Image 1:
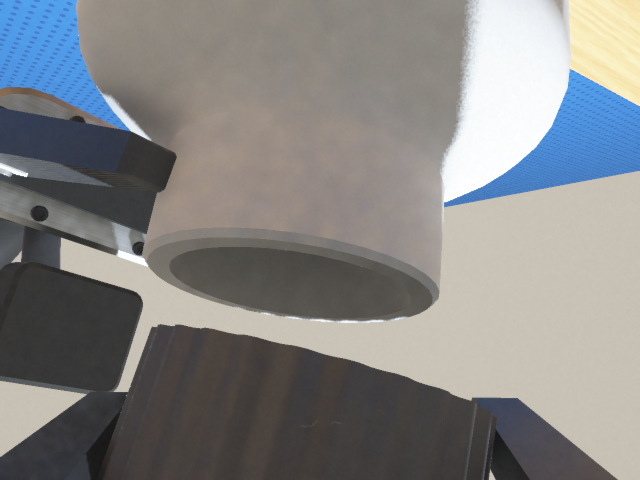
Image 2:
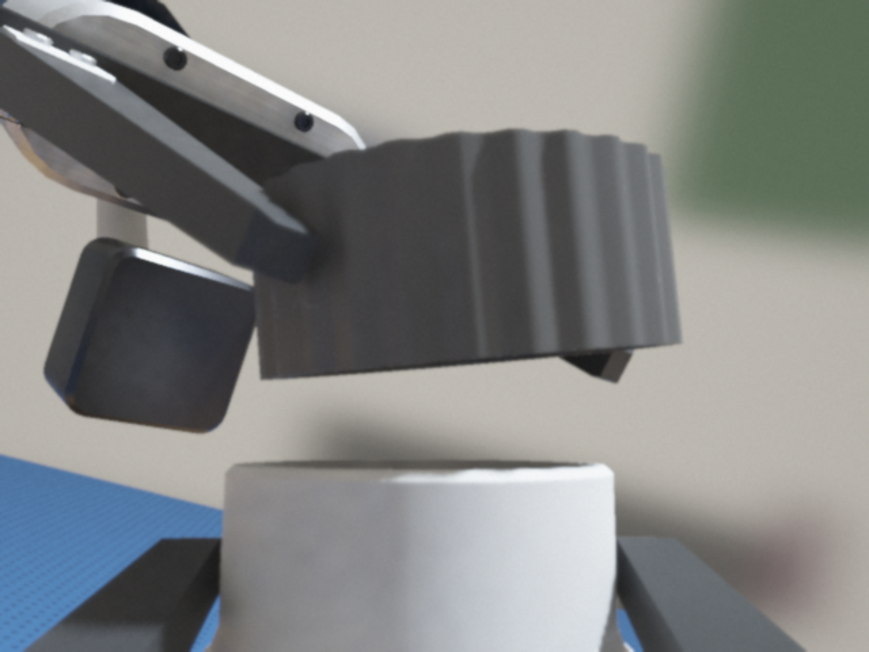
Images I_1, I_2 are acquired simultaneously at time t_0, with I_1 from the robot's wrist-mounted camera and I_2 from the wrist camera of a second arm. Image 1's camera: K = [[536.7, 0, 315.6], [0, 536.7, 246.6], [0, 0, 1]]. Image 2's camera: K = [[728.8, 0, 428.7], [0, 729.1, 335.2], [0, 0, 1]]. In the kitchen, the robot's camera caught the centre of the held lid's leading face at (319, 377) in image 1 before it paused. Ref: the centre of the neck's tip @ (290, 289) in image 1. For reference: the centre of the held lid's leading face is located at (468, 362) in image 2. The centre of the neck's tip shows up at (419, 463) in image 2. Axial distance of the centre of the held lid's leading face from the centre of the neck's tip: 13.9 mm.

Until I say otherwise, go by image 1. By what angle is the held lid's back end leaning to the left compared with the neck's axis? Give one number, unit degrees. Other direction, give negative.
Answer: 7

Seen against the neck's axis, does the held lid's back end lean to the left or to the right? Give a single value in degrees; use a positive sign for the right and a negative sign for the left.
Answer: -7

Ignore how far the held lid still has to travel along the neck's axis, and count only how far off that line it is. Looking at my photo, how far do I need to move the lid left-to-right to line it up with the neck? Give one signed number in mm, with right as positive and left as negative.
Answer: -7.0 mm

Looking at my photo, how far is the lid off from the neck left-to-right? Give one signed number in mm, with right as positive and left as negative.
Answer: +7.0 mm

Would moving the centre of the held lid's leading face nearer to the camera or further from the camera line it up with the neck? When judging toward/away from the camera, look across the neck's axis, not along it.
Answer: nearer

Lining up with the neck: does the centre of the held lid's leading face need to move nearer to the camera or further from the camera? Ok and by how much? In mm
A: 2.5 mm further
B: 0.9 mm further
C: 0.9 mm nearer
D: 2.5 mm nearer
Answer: D

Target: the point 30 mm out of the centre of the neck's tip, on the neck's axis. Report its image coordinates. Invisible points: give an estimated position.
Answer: (262, 475)

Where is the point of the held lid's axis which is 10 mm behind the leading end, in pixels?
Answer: (304, 438)

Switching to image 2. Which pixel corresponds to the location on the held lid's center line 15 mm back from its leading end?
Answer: (459, 257)

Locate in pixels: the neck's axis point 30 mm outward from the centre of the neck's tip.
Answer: (420, 246)

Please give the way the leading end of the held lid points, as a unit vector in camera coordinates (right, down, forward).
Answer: [0.09, 0.99, -0.06]

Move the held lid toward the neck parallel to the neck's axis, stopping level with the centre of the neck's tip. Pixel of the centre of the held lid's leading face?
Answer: (469, 463)

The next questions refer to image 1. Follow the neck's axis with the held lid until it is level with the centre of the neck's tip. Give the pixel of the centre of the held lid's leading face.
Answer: (328, 298)
